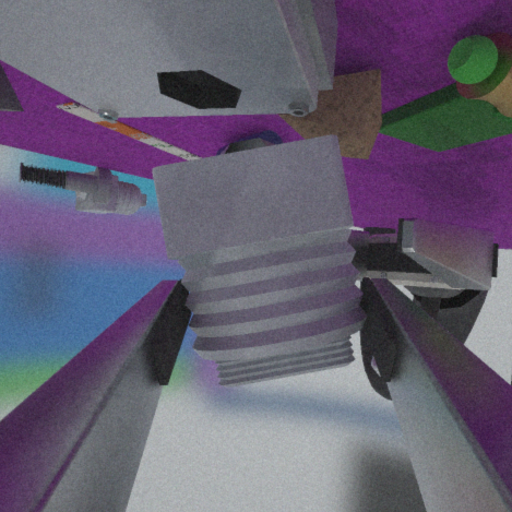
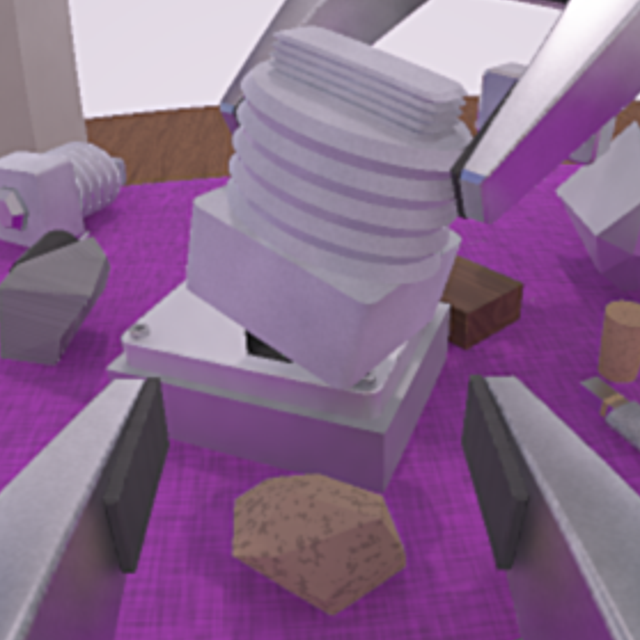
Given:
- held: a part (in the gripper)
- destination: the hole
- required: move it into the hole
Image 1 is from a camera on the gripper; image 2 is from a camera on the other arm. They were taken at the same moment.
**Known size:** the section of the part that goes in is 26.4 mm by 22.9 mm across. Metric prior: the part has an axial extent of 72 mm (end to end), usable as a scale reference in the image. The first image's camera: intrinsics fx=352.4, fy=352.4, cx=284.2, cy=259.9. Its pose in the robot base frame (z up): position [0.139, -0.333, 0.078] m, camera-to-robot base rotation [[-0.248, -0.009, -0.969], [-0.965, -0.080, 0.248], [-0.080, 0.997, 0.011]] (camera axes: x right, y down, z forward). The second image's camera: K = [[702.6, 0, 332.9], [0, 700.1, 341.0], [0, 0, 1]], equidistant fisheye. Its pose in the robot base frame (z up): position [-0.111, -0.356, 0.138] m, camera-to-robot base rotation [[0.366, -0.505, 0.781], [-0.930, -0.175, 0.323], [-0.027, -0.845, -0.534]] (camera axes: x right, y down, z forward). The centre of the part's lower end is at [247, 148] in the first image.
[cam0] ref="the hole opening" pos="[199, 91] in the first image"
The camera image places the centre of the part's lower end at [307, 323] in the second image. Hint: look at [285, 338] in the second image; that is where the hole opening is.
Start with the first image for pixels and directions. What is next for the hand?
Tilt the part's rear end 14° left and 4° to the far side, pivoting on its tip. Roll it 14° counterclockwise, as seen from its rear end. Shift the part 16 mm left and 5 mm to the near side. Then slide it straight in.
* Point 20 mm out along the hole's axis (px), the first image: [194, 158]
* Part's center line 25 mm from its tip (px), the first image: [261, 224]
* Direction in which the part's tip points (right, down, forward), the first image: [-0.18, -0.98, 0.01]
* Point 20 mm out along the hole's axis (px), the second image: [281, 276]
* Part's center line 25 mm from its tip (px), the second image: [325, 243]
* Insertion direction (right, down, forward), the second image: [0.03, 0.85, 0.53]
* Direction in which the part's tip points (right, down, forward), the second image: [-0.20, 0.75, 0.63]
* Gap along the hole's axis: 14 mm
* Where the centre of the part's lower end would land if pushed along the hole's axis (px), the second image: [309, 366]
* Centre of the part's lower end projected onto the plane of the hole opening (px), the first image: [250, 106]
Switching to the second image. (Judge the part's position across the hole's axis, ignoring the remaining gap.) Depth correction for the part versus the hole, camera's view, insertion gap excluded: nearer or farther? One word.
farther
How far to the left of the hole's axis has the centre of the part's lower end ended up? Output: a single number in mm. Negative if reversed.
-6
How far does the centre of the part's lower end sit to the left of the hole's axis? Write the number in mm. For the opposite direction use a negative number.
-6
